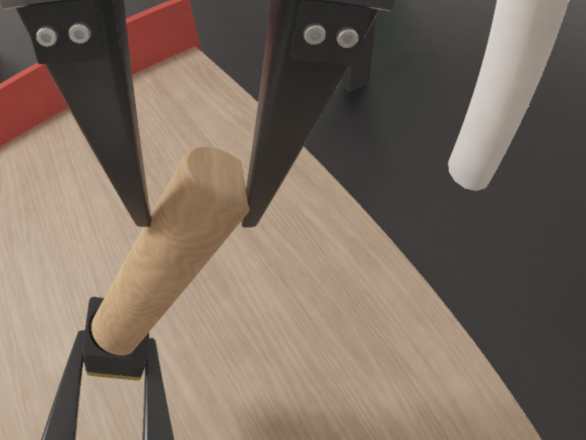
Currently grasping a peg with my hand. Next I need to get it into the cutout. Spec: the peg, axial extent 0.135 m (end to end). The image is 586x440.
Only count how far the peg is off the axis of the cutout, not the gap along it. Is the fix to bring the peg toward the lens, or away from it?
Away from the lens, 6 mm.
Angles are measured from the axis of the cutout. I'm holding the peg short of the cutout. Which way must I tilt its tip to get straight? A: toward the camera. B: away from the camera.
B
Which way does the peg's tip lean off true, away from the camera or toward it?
Toward
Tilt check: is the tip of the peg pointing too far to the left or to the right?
left
